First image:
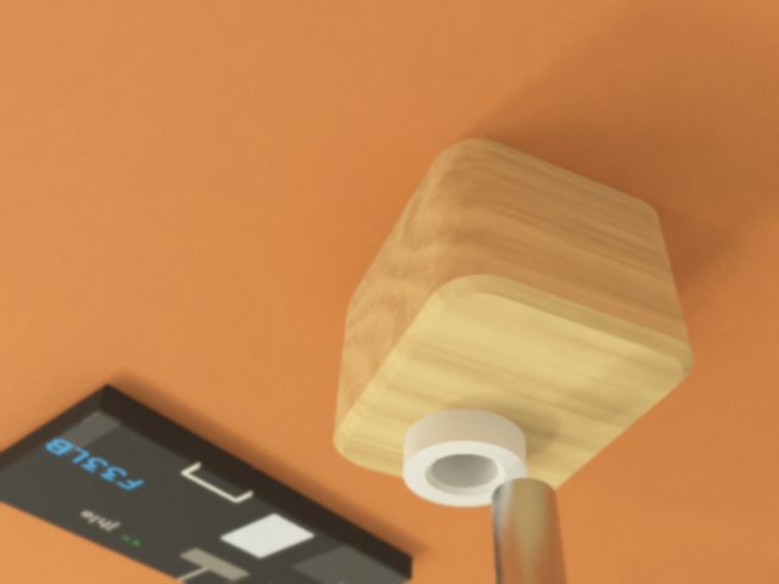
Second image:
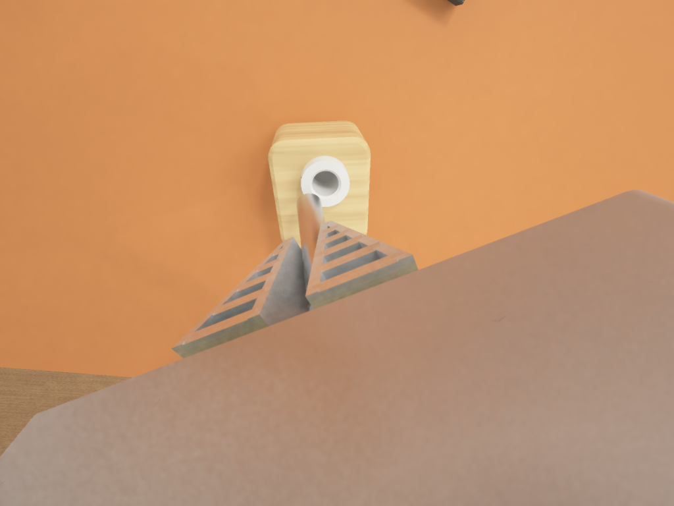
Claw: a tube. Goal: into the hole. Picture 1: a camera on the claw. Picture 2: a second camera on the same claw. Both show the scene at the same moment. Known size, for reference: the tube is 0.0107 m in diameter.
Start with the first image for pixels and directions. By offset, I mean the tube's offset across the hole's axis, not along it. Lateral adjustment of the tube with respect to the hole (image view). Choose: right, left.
Left

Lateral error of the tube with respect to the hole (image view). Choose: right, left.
Right

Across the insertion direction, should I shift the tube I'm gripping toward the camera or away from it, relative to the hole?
I should shift it away from the camera.

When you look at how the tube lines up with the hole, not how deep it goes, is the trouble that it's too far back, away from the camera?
No

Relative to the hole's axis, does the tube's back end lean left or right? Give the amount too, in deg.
right, 0.6°

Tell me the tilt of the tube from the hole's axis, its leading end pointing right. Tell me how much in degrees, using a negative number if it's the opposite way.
-0.6

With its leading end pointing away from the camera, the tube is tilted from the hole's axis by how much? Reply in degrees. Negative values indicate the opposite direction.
+9.7

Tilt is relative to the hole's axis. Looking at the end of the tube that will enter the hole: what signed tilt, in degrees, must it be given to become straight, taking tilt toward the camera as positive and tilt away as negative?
9.7°
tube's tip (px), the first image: (523, 499)
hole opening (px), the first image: (464, 475)
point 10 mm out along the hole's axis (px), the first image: (465, 529)
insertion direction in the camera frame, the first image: [0.04, -0.73, 0.68]
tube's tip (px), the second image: (308, 203)
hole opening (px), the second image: (325, 184)
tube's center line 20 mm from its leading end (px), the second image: (313, 234)
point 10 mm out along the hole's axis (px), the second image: (326, 194)
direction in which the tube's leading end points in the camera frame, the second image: [-0.16, -0.69, 0.70]
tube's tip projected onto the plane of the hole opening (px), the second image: (308, 198)
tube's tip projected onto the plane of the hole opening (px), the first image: (521, 470)

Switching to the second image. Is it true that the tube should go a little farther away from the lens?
No

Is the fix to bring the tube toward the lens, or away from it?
Toward the lens, 5.9 mm.
